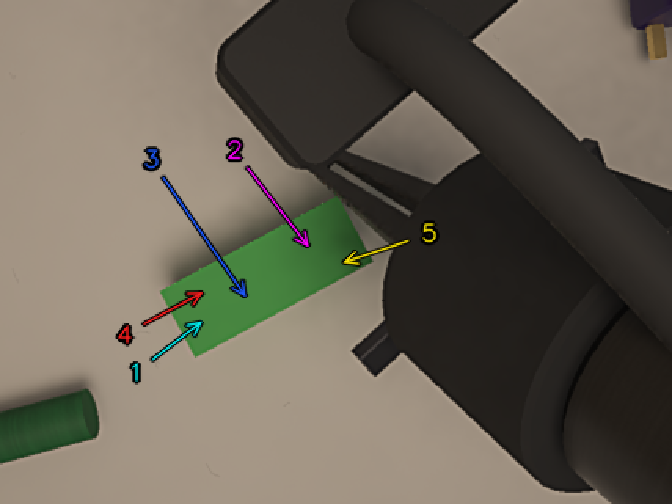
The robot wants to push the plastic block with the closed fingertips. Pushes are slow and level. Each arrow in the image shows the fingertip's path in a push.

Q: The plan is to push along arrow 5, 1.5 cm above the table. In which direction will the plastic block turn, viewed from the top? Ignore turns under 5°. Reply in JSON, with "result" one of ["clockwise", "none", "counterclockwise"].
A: {"result": "none"}
